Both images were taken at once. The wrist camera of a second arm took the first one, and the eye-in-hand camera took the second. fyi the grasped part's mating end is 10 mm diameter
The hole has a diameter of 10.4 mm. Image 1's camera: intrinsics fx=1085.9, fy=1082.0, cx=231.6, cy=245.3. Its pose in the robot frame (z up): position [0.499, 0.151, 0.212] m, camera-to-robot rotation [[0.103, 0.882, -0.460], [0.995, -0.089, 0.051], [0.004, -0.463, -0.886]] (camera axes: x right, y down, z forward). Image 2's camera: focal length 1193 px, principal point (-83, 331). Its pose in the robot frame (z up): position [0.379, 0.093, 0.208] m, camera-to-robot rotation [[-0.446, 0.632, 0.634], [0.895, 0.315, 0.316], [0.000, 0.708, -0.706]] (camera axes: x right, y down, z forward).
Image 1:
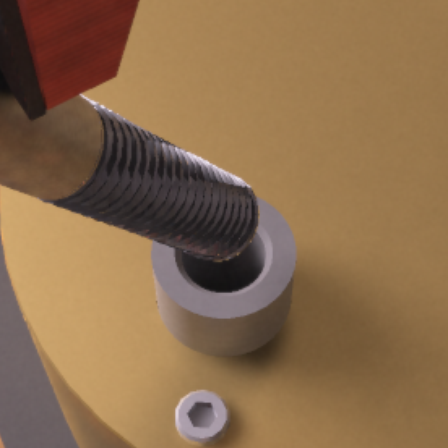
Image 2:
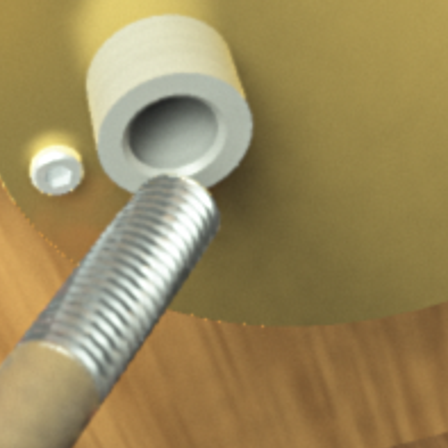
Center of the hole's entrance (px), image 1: (223, 252)
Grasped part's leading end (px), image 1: (221, 219)
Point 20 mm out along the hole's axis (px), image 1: (223, 165)
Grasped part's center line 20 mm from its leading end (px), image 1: (125, 176)
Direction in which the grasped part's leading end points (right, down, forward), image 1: [0.45, 0.18, 0.87]
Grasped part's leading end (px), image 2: (177, 210)
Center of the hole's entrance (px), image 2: (174, 138)
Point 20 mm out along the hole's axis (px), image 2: (203, 252)
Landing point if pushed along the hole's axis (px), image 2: (162, 148)
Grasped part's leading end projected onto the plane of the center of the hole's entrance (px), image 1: (222, 265)
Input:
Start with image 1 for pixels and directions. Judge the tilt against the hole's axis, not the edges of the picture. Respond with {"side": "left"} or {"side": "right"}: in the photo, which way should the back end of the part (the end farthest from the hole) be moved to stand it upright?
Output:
{"side": "right"}
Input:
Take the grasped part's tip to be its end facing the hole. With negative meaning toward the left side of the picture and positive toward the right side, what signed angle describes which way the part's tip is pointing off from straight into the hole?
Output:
+27°
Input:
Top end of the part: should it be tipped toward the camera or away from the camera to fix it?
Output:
away
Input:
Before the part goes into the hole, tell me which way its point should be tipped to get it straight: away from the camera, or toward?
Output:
Toward
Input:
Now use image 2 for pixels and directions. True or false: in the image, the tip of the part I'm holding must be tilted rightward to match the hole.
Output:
False
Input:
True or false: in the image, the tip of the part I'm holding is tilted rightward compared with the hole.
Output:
True
